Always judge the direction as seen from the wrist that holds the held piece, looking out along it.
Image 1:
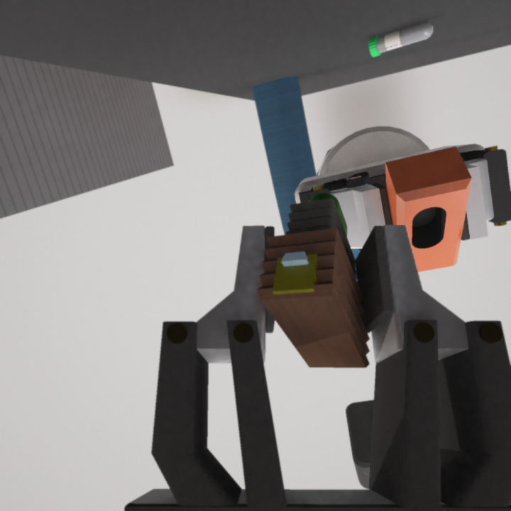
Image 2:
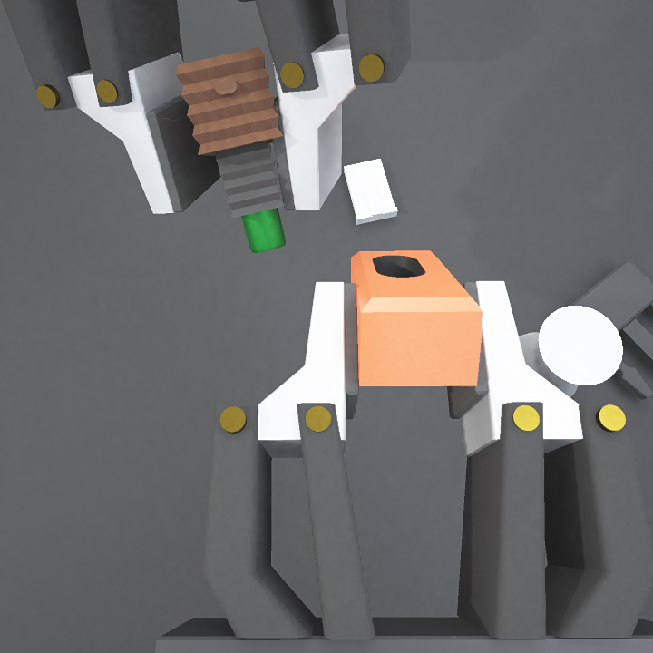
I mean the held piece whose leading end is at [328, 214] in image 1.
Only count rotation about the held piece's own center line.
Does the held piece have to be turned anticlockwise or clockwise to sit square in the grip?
Clockwise
